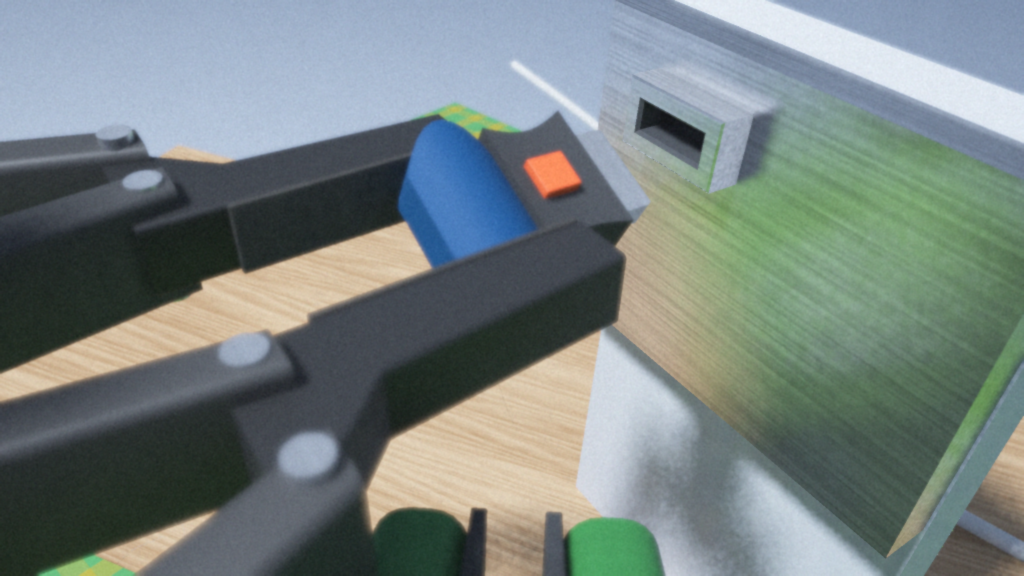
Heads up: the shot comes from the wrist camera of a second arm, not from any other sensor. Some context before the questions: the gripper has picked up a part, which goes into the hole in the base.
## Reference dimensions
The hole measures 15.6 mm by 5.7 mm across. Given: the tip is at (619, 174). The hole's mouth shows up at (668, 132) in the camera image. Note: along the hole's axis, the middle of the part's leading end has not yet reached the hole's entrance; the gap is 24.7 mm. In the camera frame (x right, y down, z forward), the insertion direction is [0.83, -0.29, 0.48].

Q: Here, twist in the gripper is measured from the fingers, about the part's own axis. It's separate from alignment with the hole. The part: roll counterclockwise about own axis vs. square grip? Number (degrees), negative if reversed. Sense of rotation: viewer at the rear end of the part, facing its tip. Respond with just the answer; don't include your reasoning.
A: -25

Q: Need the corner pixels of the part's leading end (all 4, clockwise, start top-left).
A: (601, 130), (650, 201), (638, 219), (590, 149)

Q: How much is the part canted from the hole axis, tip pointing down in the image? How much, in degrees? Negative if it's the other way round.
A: 0

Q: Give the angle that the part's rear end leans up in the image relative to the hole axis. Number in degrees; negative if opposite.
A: 0

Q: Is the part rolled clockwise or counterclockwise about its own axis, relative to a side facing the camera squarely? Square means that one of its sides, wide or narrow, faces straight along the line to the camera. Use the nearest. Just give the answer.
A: Counterclockwise

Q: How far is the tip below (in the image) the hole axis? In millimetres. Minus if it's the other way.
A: 4.4

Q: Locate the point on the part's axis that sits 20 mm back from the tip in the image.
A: (509, 207)

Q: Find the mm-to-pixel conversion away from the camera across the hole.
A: 3.8

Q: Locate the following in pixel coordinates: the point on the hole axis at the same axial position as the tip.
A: (559, 162)

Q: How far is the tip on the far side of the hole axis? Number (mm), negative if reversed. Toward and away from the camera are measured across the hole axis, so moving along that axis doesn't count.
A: -14.5

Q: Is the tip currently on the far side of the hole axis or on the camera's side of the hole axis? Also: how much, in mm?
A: 14.5 mm to the camera's side

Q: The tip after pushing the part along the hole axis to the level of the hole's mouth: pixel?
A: (733, 141)

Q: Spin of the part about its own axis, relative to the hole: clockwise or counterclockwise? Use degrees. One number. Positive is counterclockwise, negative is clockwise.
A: -25

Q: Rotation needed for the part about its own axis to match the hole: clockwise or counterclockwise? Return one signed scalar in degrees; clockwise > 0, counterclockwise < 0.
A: -25
